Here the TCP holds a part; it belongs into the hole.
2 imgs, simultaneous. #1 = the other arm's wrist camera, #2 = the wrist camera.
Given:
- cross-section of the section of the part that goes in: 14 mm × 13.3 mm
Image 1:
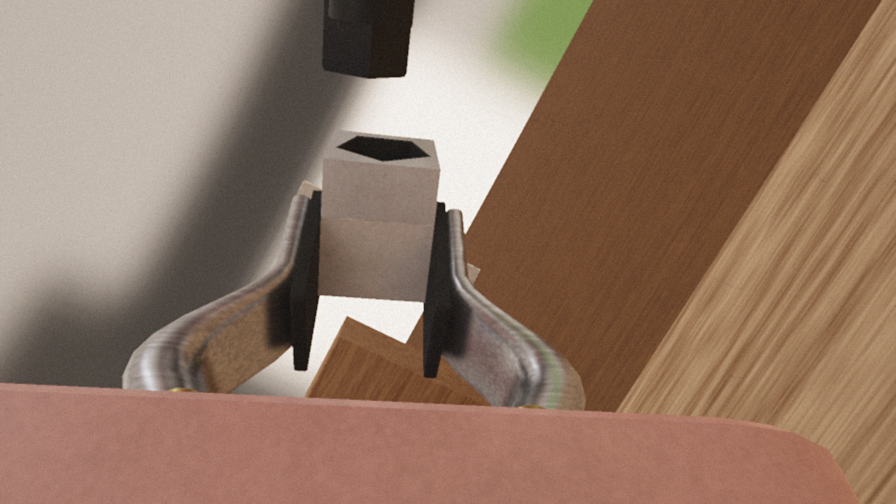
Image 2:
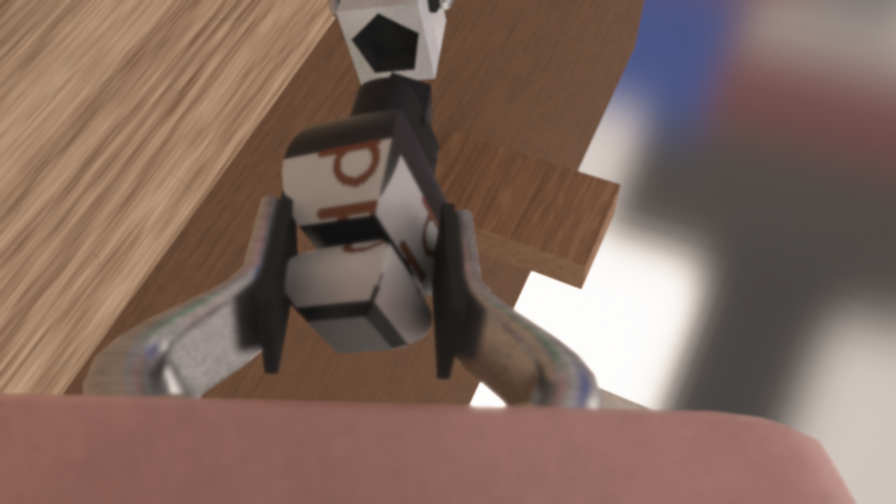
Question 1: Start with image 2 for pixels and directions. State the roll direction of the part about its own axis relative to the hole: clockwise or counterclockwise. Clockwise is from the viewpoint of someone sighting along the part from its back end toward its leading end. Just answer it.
Counterclockwise
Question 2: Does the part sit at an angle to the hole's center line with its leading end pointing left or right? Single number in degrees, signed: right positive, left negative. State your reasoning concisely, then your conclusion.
Leading end at [405, 98]
50 mm back along its center line: [361, 289]
If it were straight, that would be at [361, 289]
The difference has a component of 0.0 px right
At about 5.98 px/mm, that's 0.0 / 5.98 = 0.0 mm
Its back end leans asin(0.0 / 50) = 0° that way
So: 0
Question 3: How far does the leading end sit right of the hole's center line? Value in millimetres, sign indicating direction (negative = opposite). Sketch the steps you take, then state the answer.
Leading end at [405, 98], hole at [387, 46]
Gap along the axis ≈ 11.1 mm
Pushed straight in, it lands at [412, 67]
Its miss has a component of 29.0 px right
Scale that way ≈ 4.47 px/mm
Offset = 29.0 / 4.47 = 6.5 mm
So: 6.5
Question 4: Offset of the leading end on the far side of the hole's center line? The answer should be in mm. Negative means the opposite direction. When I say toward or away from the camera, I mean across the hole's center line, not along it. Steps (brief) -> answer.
Image 2: leading end at [405, 98], hole at [387, 46]
Image 1: leading end at [363, 71], hole at [383, 148]
Let g be the gap along the axis, d the offset away from image 2's camera, and s the offset to the right in image 2
s ≈ 6.5 mm
In image 2 it looks 9.1 mm out along the axis: 0.59 g + 0.81 d - 0.03 s = 9.1
In image 1 it looks 12.3 mm out along the axis: 0.97 g + 0.23 d + 0.11 s = 12.3
Solving: g = 11.1 mm, d = 3.4 mm
So: 3.4
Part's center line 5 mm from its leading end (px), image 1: [365, 40]
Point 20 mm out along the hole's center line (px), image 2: [371, 104]
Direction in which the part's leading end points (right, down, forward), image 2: [0.10, -0.80, 0.59]
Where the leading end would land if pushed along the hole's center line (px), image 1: [359, 136]
